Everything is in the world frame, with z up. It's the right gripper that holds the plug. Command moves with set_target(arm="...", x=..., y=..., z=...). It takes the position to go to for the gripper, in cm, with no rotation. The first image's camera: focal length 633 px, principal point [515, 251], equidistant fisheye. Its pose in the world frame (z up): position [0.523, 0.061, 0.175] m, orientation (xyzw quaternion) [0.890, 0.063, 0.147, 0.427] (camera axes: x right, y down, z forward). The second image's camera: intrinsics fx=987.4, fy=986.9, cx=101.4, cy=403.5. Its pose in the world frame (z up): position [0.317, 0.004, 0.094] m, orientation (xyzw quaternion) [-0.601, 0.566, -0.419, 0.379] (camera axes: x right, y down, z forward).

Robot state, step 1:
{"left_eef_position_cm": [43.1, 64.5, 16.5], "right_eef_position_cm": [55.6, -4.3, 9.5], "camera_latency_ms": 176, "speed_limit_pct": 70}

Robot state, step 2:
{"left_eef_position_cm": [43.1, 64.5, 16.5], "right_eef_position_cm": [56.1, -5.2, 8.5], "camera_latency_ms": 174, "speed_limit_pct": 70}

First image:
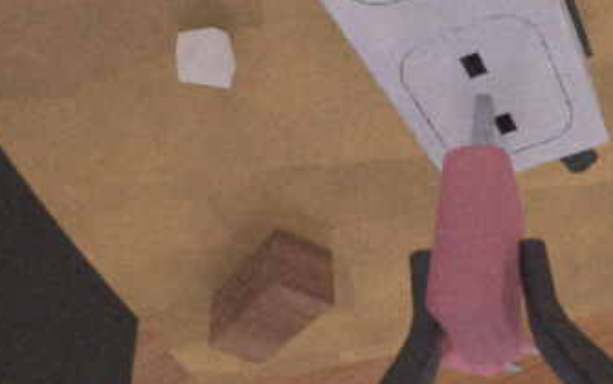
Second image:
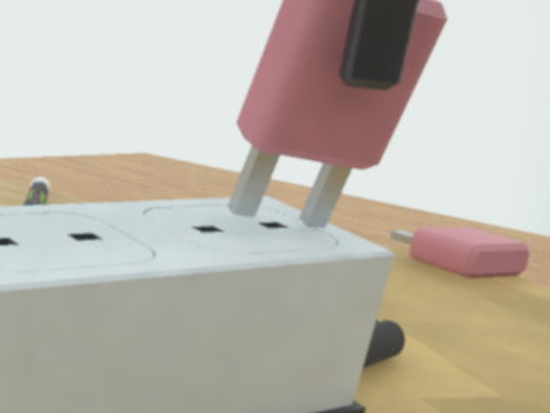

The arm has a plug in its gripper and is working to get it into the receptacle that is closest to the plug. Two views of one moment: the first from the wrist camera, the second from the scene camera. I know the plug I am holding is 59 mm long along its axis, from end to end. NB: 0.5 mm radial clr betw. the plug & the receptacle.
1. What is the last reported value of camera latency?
174 ms
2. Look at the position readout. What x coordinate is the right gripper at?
56.1
